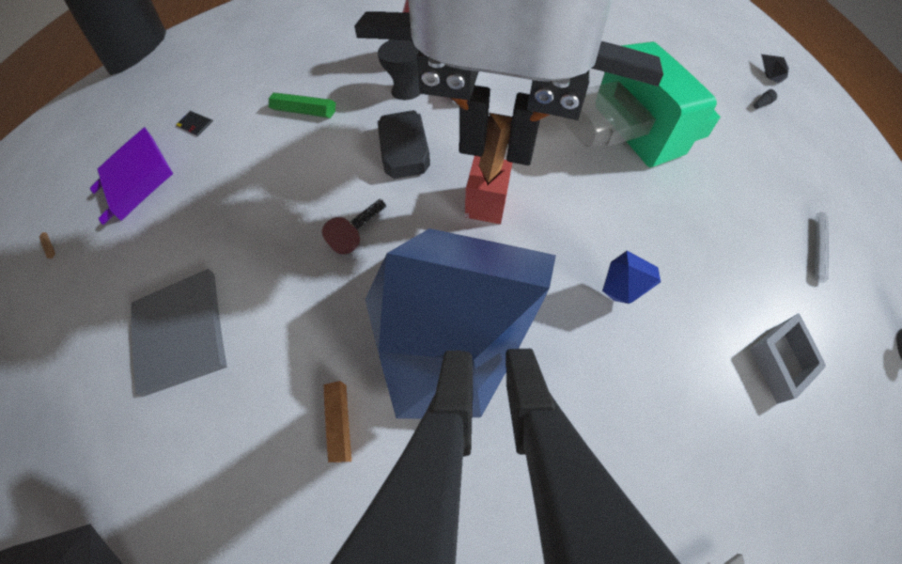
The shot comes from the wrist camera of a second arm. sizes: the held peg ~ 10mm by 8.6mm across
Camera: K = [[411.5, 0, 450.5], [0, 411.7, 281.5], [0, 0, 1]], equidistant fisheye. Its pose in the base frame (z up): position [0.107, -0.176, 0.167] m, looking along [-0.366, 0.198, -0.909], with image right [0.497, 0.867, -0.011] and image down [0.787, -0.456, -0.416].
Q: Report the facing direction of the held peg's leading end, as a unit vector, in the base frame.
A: [-0.06, -0.06, -1.00]

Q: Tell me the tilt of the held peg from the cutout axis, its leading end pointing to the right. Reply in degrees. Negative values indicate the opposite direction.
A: -5

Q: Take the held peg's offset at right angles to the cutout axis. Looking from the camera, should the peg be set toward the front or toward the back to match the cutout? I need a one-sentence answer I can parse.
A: It should be set toward the back.

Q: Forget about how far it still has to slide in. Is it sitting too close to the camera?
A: Yes

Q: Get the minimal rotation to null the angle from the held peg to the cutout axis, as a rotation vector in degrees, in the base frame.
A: [4, -3, 0]

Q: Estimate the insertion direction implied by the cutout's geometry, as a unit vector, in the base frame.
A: [0.00, 0.00, -1.00]

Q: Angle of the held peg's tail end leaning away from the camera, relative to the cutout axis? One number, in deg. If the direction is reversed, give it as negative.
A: 0

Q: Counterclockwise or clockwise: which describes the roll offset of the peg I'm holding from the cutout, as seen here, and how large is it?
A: Counterclockwise, 5°.

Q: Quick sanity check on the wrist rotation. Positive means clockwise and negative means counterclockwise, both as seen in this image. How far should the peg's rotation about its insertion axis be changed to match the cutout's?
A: 5°

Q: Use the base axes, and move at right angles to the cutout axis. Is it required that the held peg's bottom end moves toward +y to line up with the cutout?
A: yes
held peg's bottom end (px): (489, 172)
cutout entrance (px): (489, 173)
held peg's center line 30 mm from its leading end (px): (501, 123)
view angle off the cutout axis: 40°
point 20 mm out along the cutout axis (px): (493, 142)
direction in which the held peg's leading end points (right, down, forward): [-0.07, 0.40, 0.91]

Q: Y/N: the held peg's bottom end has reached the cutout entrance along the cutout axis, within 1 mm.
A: no
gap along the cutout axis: 4.7 mm
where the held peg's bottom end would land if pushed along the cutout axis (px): (488, 179)
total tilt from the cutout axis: 5°
